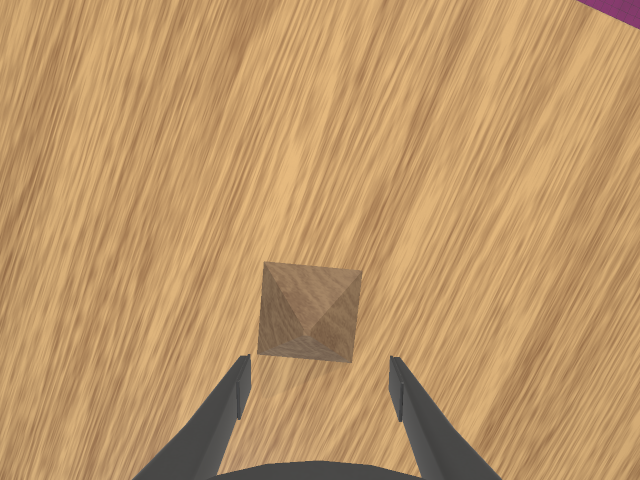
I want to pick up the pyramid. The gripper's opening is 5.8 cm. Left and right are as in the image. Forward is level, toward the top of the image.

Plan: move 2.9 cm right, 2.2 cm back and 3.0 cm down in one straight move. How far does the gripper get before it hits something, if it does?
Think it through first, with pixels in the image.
Path of the gripper's tip: (320, 371) to (376, 383)
Height above the table: 5.2 cm to 2.3 cm
Nothing is in the way.
Answer: All the way
